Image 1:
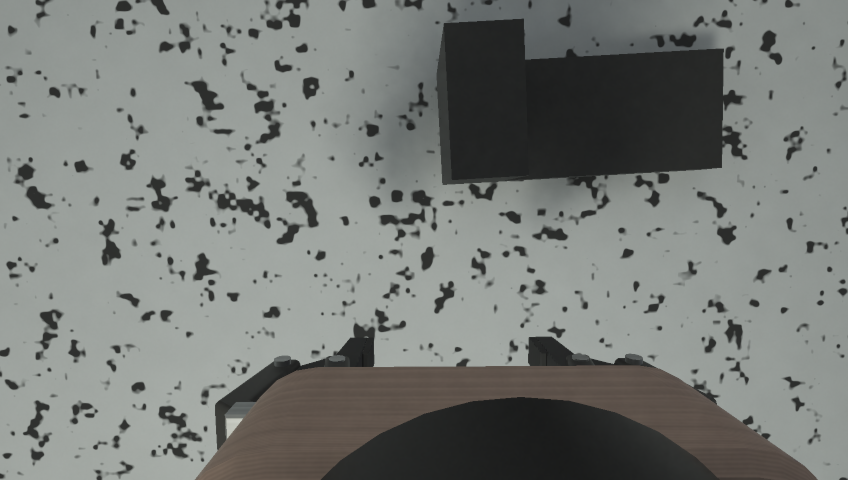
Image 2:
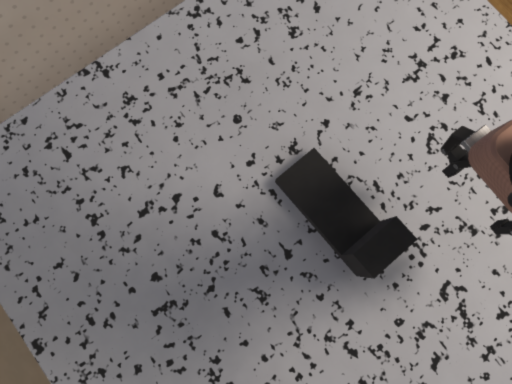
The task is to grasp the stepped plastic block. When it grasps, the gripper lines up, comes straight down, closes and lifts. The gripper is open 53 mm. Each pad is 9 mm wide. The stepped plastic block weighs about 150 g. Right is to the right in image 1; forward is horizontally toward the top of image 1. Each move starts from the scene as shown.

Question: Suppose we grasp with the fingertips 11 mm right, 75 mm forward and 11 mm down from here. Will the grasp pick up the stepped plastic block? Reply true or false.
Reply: true

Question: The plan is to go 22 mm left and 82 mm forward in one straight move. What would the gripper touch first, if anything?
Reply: Nothing

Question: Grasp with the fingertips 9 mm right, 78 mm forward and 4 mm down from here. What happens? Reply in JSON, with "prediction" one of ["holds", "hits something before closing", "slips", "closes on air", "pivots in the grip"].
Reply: {"prediction": "closes on air"}

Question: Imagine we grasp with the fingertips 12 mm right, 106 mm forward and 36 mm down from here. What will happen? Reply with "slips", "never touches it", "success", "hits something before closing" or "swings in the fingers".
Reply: success

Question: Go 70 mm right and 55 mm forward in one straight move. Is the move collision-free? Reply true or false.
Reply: true

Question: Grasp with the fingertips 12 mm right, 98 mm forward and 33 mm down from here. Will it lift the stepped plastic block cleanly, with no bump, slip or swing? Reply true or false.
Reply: true

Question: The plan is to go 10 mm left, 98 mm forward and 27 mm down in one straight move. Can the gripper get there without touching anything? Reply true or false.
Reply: false

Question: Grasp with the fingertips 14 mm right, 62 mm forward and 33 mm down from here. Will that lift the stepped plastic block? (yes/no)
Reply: yes

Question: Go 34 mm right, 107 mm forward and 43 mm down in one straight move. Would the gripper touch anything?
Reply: Yes.

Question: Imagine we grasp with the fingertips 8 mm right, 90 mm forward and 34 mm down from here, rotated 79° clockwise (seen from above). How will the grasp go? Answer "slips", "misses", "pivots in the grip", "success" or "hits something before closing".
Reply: hits something before closing

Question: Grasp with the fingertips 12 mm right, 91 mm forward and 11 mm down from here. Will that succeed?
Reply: Yes

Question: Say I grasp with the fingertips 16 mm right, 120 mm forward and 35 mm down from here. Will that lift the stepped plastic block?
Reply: No

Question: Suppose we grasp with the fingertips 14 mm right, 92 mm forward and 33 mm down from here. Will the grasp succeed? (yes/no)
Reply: yes

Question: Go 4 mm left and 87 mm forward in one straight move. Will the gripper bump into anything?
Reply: No.
